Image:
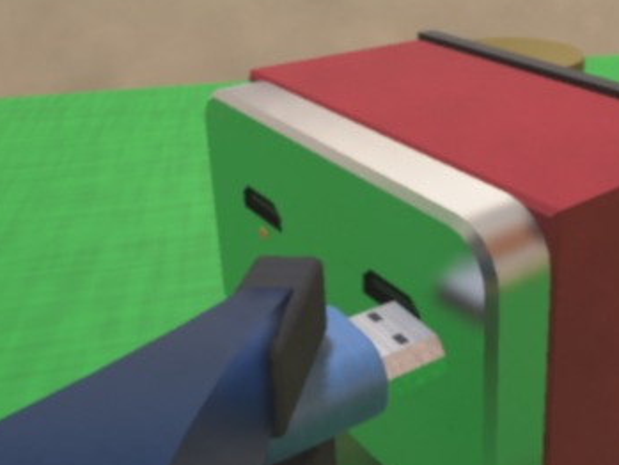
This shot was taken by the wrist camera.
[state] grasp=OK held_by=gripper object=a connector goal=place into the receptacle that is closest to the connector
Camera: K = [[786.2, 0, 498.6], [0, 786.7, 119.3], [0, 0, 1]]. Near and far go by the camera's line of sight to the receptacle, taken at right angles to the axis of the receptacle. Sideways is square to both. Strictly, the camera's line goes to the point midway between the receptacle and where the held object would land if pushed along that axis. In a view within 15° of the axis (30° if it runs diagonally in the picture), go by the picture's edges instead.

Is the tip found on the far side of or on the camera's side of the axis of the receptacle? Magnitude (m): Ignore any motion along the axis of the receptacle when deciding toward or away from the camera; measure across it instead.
Camera's side, 0.0111 m
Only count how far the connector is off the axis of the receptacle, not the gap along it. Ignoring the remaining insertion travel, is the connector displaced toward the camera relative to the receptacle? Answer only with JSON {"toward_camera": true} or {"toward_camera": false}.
{"toward_camera": true}
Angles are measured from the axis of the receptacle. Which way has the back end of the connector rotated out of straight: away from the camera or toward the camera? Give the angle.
Away from the camera, 2°
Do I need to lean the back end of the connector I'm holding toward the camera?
Yes.
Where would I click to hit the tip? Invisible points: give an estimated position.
[416, 331]
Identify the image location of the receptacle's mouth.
[390, 297]
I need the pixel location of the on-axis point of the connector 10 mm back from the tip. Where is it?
[347, 359]
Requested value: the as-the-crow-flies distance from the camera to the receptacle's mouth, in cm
11.8 cm
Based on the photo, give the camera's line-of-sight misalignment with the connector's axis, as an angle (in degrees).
63°
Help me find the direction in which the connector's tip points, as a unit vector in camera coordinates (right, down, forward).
[0.78, -0.18, 0.60]
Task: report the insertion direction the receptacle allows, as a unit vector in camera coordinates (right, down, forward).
[0.74, -0.21, 0.64]
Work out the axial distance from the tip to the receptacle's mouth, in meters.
0.0043 m
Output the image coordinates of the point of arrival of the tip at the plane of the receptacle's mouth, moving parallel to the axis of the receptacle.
[442, 319]
